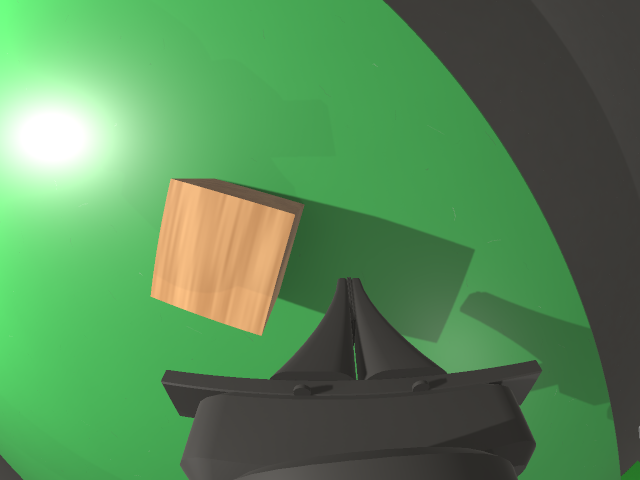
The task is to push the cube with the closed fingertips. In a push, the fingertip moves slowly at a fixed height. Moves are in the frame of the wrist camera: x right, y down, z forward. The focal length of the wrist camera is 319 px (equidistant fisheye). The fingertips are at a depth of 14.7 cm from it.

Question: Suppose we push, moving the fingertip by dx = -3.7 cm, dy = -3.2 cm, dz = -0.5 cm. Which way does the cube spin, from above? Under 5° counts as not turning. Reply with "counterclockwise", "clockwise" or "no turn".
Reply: counterclockwise

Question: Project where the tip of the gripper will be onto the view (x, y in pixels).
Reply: (266, 221)

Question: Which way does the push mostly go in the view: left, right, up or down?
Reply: left

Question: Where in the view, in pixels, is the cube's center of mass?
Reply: (232, 246)

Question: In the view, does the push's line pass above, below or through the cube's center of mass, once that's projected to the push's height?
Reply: Above it
